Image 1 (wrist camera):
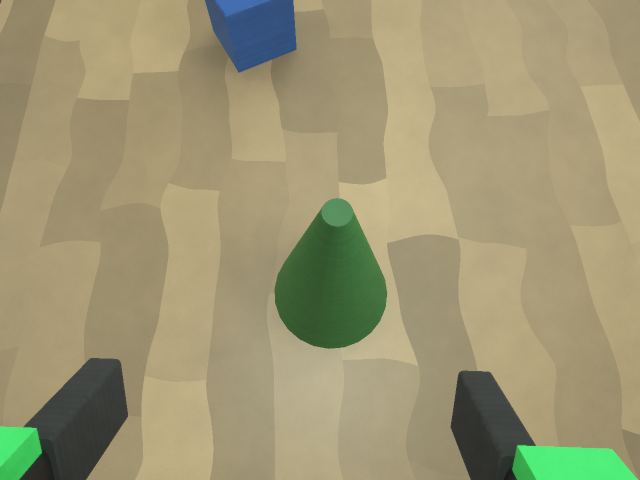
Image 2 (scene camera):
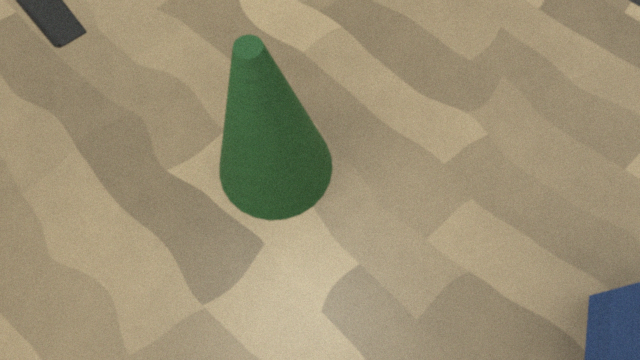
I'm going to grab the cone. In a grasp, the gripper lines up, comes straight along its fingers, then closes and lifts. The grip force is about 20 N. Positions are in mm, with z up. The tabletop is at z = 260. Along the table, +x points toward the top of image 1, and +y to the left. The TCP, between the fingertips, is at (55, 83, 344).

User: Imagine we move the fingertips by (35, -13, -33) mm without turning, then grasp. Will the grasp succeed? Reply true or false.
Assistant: false

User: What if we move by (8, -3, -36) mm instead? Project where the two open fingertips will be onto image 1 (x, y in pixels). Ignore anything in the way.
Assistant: (175, 373) and (431, 382)

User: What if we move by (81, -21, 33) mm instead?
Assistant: (192, 106) and (520, 114)
